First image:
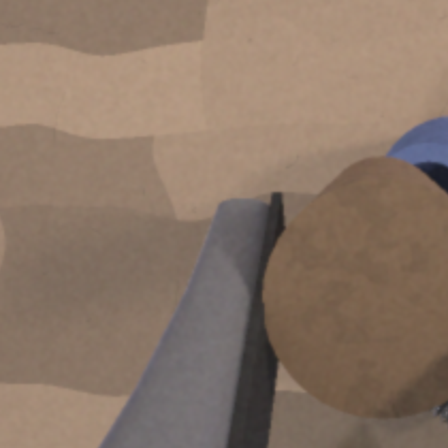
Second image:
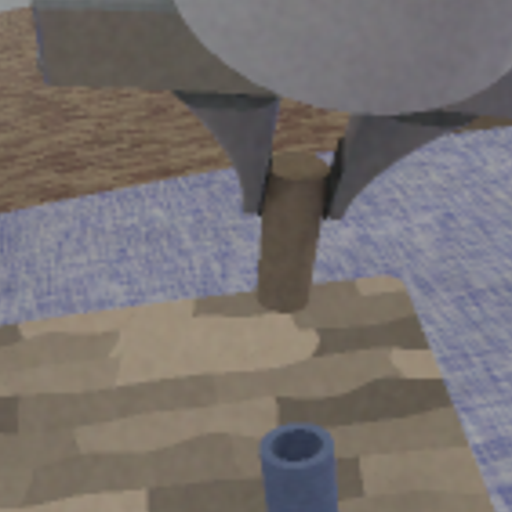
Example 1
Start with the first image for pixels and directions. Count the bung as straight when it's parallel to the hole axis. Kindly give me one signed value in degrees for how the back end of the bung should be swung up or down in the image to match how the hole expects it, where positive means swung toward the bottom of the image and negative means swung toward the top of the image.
-5°

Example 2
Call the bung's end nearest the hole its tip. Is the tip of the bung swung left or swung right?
It's swung left.
